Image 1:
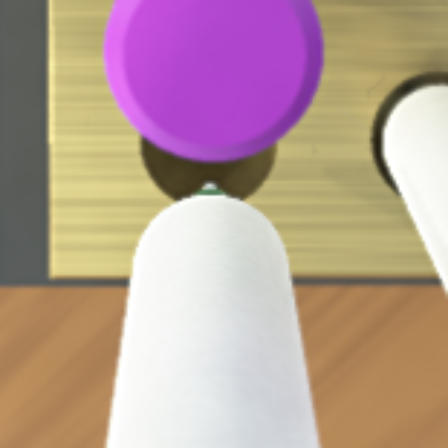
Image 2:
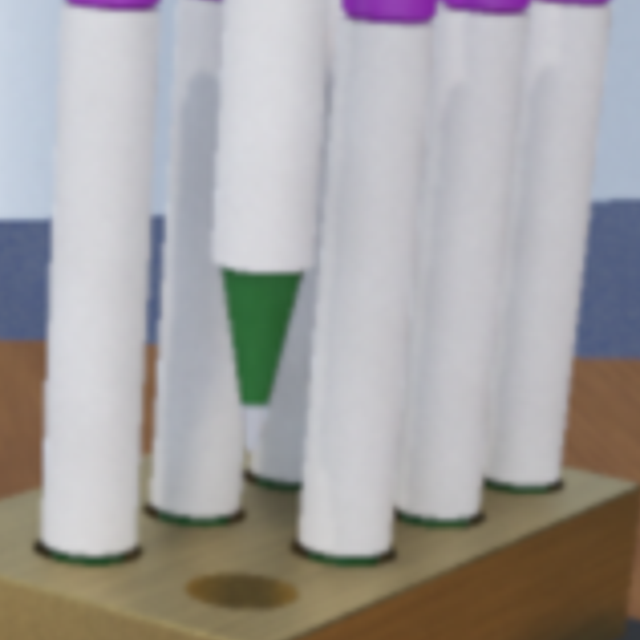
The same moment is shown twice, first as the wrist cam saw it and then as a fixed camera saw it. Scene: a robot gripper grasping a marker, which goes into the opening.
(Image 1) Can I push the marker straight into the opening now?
Yes. It's lined up and straight, so push it straight in.
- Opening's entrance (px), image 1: [208, 141]
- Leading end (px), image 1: [210, 190]
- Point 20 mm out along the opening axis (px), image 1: [210, 199]
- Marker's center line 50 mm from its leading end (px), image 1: [213, 438]
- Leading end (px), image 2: [251, 449]
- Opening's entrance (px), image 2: [241, 591]
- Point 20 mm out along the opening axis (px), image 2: [252, 427]
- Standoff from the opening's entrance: 17.3 mm
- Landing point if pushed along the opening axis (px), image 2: [242, 591]
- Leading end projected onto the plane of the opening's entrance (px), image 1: [208, 141]
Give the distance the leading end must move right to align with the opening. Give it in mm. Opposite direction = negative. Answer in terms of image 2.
0.0
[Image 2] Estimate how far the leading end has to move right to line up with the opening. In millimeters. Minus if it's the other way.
0.0
